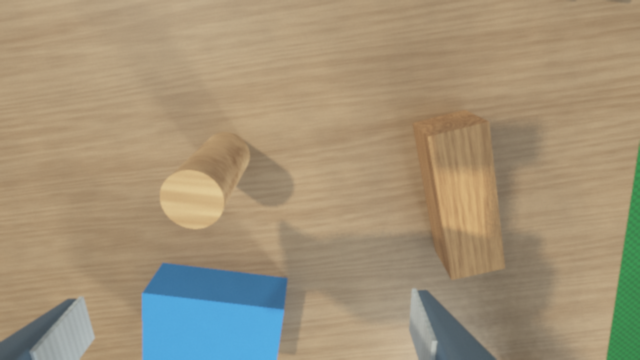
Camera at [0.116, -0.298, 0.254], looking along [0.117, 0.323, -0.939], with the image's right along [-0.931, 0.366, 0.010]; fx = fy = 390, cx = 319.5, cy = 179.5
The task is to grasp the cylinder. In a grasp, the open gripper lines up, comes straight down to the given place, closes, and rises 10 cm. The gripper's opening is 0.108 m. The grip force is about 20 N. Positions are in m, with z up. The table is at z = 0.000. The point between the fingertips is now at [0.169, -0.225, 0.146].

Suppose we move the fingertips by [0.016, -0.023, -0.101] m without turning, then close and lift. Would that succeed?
Yes.

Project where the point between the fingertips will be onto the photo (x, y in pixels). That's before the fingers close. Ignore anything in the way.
[235, 173]

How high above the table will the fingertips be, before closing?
0.045 m
